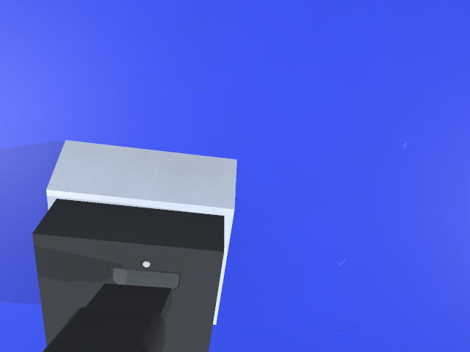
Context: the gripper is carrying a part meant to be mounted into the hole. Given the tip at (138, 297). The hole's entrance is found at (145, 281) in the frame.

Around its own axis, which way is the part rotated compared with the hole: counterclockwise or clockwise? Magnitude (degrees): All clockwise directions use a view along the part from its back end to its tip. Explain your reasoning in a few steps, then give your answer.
Across its tip, its midline runs from (105, 295) to (171, 299)
Matched to the hole, that would run from (105, 292) to (171, 302)
So it's rolled about 5° counterclockwise
Answer: counterclockwise, 5°

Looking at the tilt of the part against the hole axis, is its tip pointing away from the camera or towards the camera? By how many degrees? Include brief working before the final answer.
If it were straight, the part would be seen about 47° from end-on
It's seen about 31° from end-on
Its back end leans 47 - 31 = 16° towards the camera, so its tip points away from the camera
Answer: away, 16°

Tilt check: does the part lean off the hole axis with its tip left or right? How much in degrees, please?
right, 9°

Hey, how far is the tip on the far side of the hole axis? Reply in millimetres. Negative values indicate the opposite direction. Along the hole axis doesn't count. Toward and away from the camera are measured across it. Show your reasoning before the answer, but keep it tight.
Tip at (138, 297), hole at (145, 281)
Gap along the axis ≈ 7.5 mm
Pushed straight in, it lands at (143, 278)
Its miss has a component of 2.1 px towards the camera
Scale that way ≈ 2.56 px/mm
Offset = 2.1 / 2.56 = 0.8 mm
Answer: -0.8
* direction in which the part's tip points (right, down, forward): [0.05, -0.19, 0.98]
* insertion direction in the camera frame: [-0.02, -0.48, 0.88]
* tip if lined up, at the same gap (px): (141, 300)
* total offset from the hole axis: 1.2 mm
